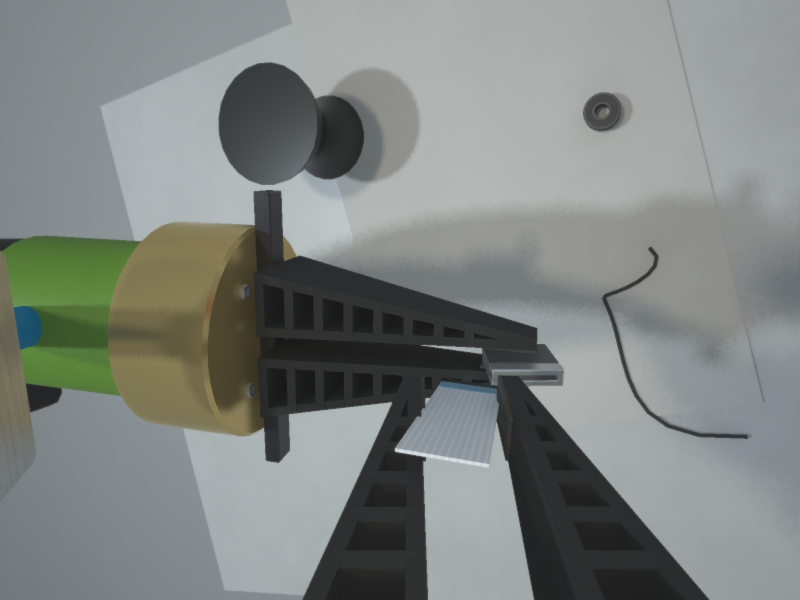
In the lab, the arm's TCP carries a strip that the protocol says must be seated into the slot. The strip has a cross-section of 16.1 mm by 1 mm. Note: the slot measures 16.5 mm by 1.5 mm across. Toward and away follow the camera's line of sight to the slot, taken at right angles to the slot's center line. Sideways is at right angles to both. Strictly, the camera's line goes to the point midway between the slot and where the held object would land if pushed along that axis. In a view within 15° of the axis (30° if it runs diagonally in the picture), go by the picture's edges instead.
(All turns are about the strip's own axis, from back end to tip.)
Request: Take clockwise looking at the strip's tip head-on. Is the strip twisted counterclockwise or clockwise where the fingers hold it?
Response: counterclockwise

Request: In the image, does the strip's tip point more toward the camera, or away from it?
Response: away

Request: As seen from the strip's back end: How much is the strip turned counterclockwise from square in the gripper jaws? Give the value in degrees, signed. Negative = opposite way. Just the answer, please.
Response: -6

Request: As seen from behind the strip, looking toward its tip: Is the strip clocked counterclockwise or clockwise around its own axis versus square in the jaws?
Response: clockwise
